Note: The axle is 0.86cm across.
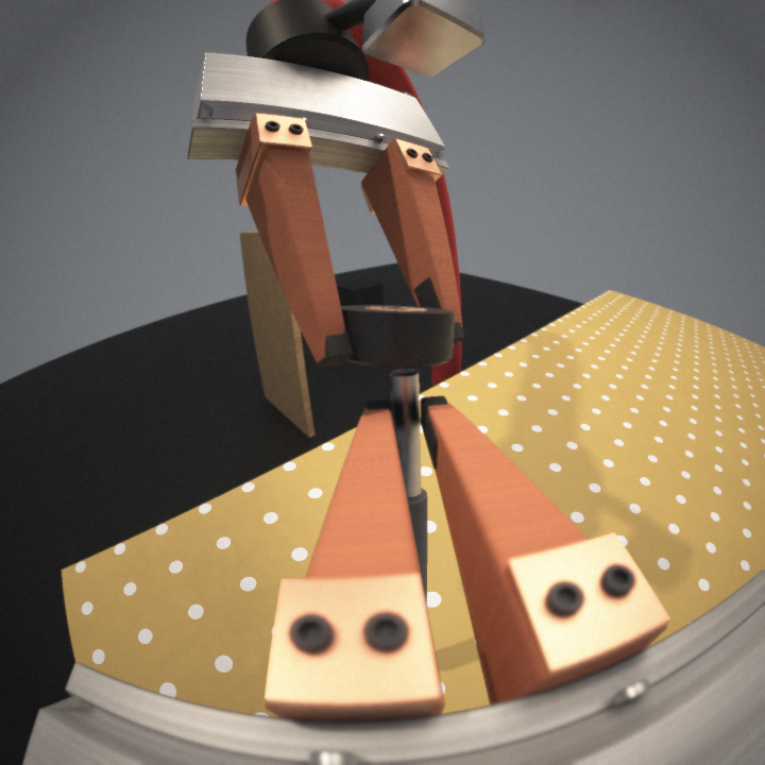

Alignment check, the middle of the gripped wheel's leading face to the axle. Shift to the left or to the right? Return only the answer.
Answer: Right
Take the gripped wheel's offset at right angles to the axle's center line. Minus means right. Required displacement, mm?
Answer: -2.7 mm
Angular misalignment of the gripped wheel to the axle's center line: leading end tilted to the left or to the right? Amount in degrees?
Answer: 5 degrees left
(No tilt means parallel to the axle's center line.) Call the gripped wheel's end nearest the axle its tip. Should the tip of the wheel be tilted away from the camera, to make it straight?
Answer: No
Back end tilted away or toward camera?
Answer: toward
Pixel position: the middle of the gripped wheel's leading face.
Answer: (394, 355)
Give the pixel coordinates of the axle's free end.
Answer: (404, 370)
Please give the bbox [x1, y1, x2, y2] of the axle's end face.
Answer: [392, 368, 415, 372]
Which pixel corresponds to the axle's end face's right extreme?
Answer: (415, 370)
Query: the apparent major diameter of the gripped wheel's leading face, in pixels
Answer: 115
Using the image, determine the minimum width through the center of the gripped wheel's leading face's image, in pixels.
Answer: 22
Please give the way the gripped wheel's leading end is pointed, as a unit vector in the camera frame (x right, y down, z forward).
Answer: [-0.03, 0.96, 0.26]
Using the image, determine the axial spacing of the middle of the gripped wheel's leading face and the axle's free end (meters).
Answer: 0.0043
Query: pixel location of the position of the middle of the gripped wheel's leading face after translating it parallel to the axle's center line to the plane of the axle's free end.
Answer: (395, 368)
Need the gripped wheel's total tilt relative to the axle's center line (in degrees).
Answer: 6
